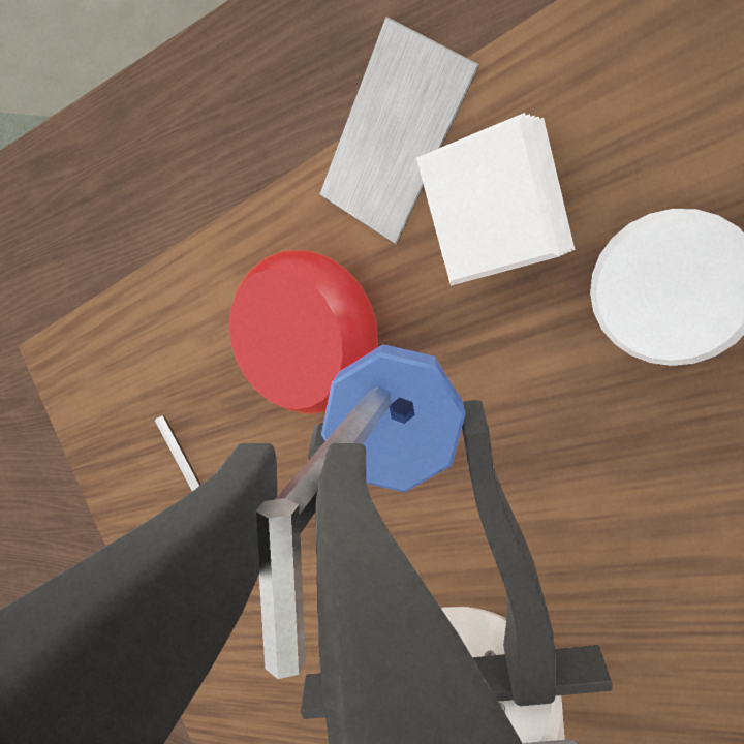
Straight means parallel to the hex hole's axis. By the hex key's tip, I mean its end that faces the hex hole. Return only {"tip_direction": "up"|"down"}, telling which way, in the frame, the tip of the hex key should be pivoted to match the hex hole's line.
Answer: {"tip_direction": "down"}
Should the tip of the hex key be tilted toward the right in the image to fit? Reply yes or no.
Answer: no
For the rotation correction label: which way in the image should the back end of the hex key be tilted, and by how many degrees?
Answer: Right, 9°
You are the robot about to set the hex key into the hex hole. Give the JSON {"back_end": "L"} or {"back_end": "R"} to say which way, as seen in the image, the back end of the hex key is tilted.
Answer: {"back_end": "L"}
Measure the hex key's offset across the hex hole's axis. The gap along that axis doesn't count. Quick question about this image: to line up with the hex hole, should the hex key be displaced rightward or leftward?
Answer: It should be displaced rightward.
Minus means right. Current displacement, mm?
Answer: 6.1 mm
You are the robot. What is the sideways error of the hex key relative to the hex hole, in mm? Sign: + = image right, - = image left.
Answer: -6.1 mm
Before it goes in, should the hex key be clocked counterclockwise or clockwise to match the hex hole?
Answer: counterclockwise
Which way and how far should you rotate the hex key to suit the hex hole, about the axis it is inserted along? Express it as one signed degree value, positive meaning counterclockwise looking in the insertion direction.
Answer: +10°
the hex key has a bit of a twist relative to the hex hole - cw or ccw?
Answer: cw
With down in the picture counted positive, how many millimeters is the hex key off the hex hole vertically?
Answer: -4.1 mm
